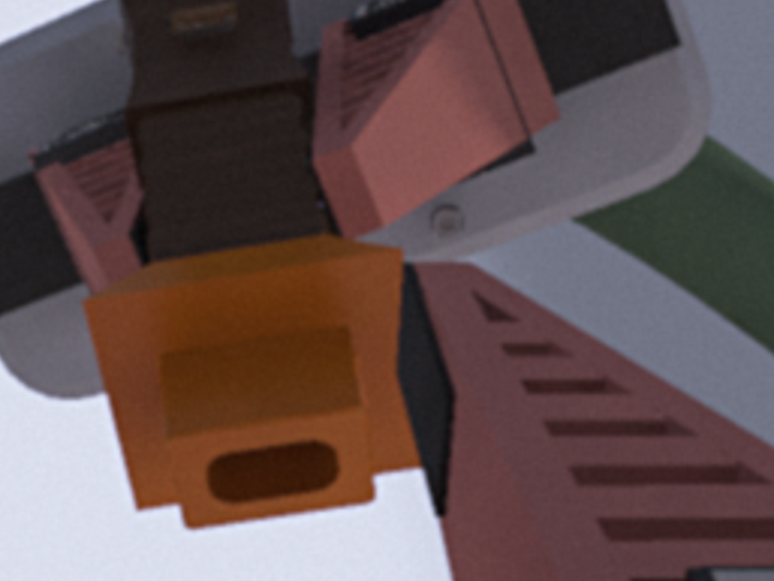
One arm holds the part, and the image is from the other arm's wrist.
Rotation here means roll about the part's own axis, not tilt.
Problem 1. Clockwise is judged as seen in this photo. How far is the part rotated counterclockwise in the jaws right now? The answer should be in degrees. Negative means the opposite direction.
-15
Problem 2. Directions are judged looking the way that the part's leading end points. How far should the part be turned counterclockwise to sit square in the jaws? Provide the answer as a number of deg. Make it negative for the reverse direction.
-15
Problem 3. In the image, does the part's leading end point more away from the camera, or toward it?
toward
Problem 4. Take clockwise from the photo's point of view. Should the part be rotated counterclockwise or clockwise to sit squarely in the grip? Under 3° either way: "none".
counterclockwise
